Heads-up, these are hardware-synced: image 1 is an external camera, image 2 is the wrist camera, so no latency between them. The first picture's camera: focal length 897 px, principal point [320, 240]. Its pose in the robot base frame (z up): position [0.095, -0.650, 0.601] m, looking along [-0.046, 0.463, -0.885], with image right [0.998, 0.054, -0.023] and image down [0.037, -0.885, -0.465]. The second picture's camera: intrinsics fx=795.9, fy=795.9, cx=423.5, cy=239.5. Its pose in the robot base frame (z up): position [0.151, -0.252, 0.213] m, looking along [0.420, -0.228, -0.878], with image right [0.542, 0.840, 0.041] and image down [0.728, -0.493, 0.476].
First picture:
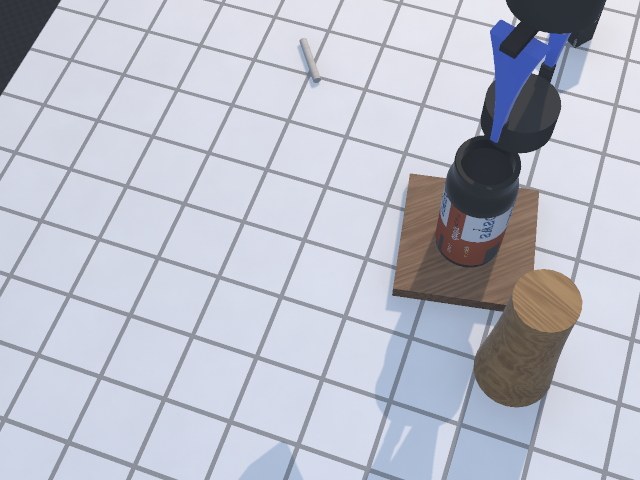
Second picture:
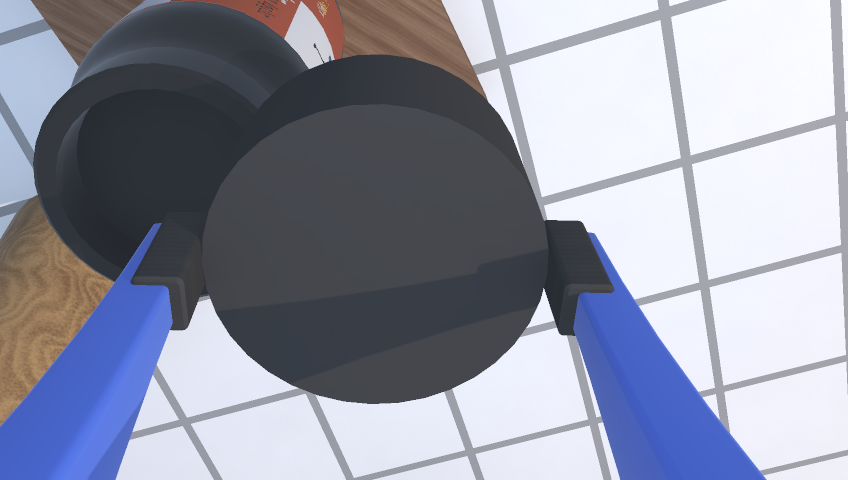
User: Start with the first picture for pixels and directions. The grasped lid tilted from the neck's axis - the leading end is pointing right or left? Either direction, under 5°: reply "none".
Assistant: none

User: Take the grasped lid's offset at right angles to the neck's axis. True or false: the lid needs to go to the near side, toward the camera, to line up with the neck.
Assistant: True

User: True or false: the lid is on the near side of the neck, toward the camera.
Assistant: False

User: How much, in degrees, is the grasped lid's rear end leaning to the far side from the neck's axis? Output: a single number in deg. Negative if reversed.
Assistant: 0
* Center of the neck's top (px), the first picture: [488, 162]
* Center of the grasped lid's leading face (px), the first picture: [516, 123]
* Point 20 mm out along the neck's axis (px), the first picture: [492, 145]
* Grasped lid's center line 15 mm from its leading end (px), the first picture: [520, 110]
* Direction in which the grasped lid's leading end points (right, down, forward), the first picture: [0.02, 0.46, 0.89]
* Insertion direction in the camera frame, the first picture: [0.02, 0.46, 0.89]
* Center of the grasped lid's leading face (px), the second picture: [378, 197]
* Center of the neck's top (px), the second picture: [166, 191]
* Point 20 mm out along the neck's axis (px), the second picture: [133, 247]
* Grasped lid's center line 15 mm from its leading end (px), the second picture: [377, 239]
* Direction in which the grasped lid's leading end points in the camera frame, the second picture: [-0.04, -0.48, 0.88]
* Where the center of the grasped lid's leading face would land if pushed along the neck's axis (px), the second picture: [378, 190]
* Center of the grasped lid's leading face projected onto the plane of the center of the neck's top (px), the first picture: [516, 125]
